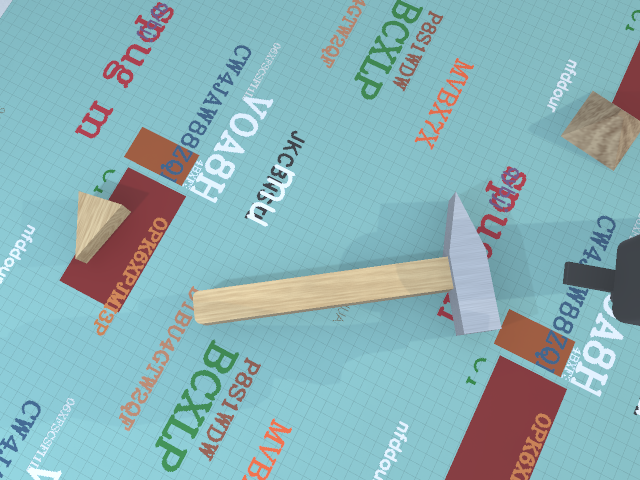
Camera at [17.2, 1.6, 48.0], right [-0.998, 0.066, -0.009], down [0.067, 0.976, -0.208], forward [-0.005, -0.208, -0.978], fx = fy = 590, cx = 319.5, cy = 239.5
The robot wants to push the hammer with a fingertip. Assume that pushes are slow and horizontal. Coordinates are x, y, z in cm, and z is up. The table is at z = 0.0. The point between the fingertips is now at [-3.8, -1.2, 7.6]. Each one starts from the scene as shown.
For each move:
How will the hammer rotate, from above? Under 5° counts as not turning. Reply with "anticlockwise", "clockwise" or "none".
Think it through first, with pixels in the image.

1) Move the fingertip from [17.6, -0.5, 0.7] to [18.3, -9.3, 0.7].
Center of mass: [451, 277]
Path: [318, 338] to [303, 231]
Looking along the push, its line passes 11.1 cm left of the center of mass.
Pushing on the left turns it clockwise.
Answer: clockwise

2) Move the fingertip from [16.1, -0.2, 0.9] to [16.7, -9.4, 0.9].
Center of mass: [451, 277]
Path: [338, 340] to [322, 228]
Looking along the push, its line passes 9.6 cm left of the center of mass.
Pushing on the left turns it clockwise.
Answer: clockwise
